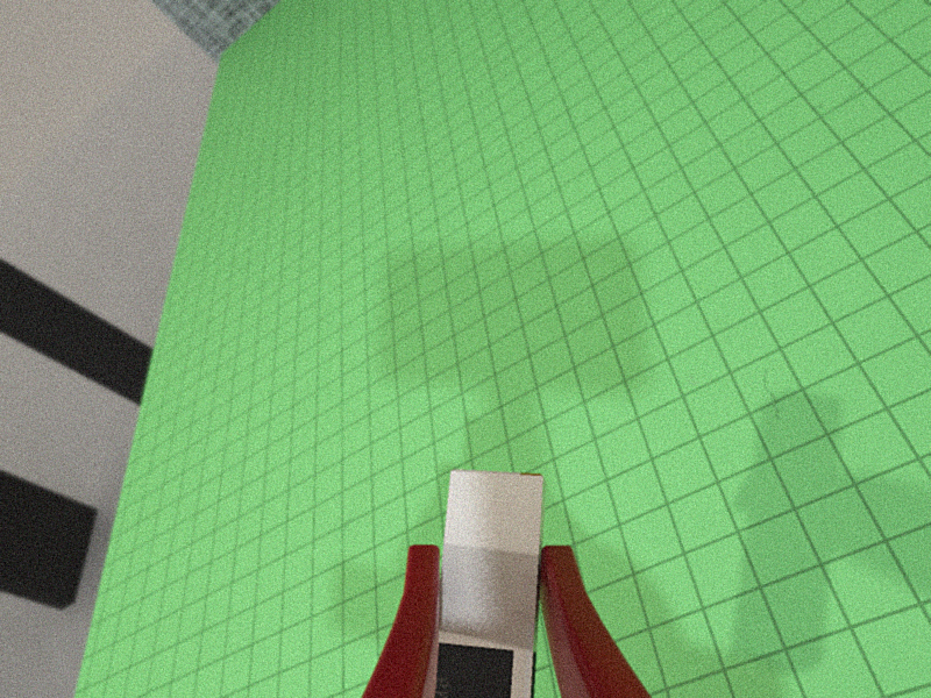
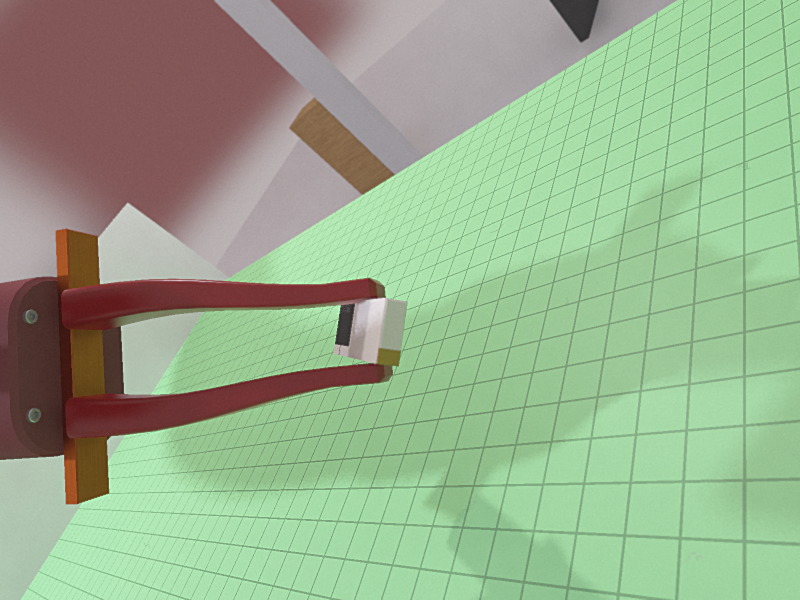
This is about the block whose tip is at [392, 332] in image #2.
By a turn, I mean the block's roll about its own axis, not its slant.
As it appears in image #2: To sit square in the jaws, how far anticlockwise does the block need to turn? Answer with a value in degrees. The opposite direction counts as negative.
12

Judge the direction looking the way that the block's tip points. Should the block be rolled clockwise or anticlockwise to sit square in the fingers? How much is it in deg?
Clockwise, 12°
